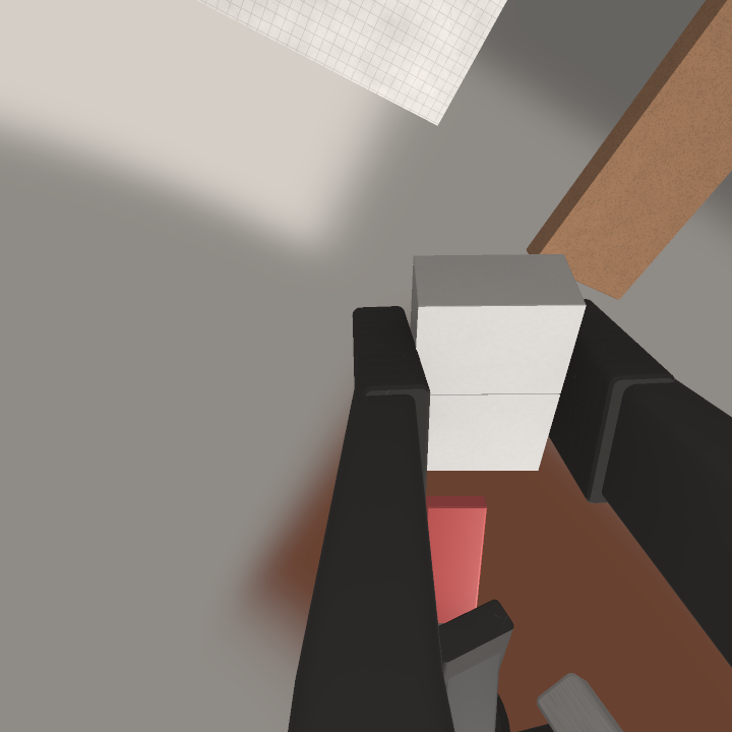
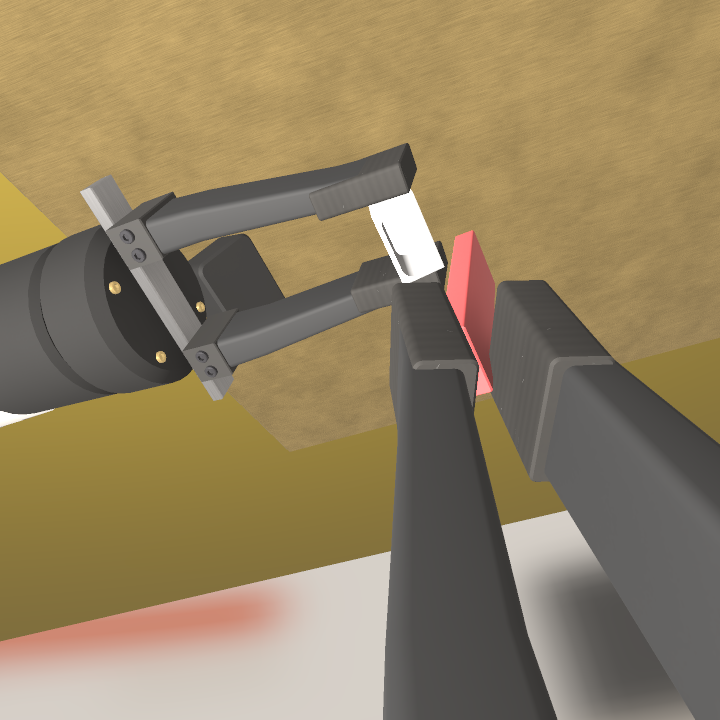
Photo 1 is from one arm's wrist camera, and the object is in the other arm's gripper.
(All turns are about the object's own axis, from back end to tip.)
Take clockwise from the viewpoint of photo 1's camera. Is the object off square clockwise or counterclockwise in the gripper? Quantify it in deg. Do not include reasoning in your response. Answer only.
clockwise, 27°

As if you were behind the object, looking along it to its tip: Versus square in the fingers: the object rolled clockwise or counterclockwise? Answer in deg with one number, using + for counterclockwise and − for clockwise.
27

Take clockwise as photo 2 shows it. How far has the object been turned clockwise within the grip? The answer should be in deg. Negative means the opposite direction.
-27
